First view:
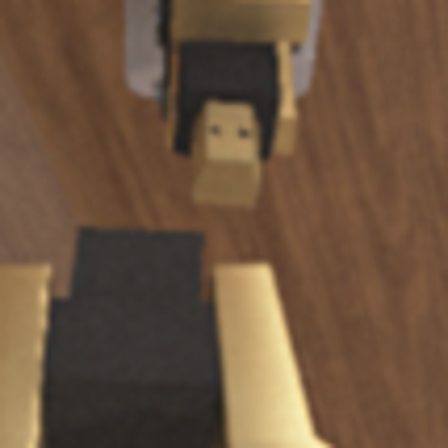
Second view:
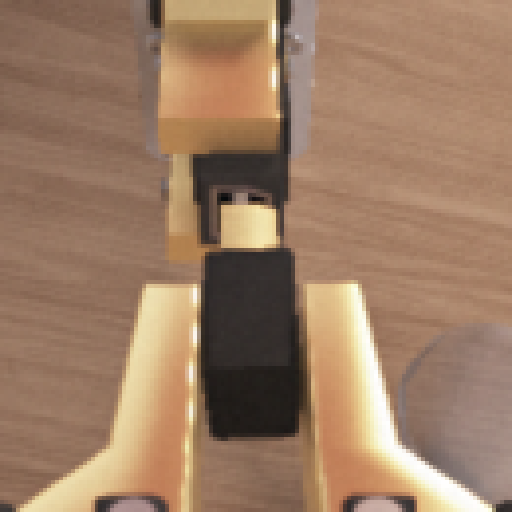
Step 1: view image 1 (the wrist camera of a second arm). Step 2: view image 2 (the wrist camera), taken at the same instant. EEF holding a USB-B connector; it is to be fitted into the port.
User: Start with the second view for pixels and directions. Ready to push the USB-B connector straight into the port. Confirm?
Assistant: No. Twist the USB-B connector 3° clockwise, as seen from its rear end. Shift the USB-B connector 1.3 mm to the left and 9.8 mm away from the viewer. Then push it straight in.

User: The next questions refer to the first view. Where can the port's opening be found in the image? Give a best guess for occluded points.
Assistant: (140, 270)

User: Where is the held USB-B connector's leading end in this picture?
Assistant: (226, 183)

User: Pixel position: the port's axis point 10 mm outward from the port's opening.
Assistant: (144, 214)

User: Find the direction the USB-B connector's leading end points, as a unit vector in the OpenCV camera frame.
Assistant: [-0.06, 0.71, -0.70]

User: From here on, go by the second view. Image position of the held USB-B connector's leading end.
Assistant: (249, 226)

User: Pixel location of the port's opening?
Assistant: (240, 213)

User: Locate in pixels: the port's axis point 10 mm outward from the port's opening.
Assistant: (240, 255)

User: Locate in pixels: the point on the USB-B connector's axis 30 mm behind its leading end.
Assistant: (251, 388)

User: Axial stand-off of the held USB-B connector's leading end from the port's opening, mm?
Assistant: 15.3 mm

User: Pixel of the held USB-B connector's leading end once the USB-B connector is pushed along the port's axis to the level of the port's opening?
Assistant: (248, 161)

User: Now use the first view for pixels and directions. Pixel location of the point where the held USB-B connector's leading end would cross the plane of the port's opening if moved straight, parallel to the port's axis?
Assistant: (226, 266)

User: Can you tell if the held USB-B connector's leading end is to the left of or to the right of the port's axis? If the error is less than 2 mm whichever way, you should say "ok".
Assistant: right

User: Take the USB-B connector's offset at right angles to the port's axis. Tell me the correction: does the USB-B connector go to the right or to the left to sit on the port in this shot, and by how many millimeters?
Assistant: To the left, 9.9 millimeters
